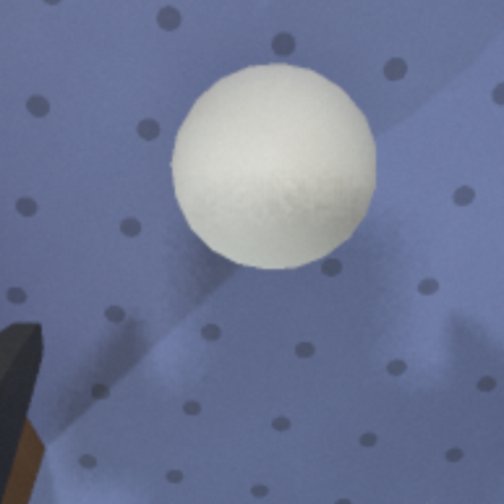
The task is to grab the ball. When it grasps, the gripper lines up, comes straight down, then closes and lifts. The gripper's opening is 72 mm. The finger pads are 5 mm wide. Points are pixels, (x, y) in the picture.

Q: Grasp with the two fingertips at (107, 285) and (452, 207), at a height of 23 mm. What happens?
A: It slips out as the fingers close.
